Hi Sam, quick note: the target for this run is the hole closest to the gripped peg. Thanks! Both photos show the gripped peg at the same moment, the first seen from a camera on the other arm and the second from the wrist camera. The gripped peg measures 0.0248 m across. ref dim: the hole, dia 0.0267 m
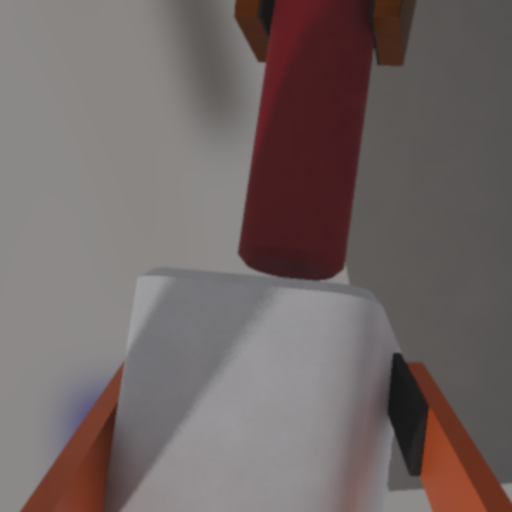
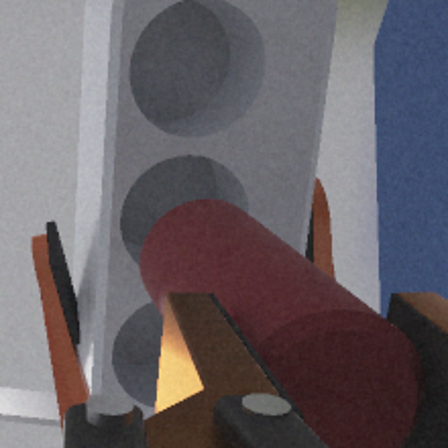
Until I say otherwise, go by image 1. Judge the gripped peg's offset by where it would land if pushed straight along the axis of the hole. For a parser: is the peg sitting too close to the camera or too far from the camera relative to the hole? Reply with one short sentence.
It is too close to the camera.
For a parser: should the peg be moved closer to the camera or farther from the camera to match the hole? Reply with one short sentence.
It should be moved farther from the camera.
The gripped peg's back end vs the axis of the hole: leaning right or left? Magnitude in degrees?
right, 0.2°
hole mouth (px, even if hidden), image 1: (283, 316)
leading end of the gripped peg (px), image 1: (289, 269)
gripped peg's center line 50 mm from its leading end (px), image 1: (318, 63)
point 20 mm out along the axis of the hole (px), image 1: (294, 235)
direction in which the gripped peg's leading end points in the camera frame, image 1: [-0.14, 0.99, -0.07]
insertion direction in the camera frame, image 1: [-0.13, 0.99, -0.07]
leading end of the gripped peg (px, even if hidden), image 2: (200, 257)
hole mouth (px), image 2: (184, 219)
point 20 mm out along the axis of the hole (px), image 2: (207, 243)
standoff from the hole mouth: 10.2 mm
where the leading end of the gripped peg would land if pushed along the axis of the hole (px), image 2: (188, 244)
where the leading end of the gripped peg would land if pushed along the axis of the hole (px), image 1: (283, 313)
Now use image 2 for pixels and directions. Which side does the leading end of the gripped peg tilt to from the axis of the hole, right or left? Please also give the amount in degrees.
left, 0.1°
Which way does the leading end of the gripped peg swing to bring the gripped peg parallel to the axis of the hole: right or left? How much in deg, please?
right, 0.1°
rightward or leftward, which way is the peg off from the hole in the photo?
rightward
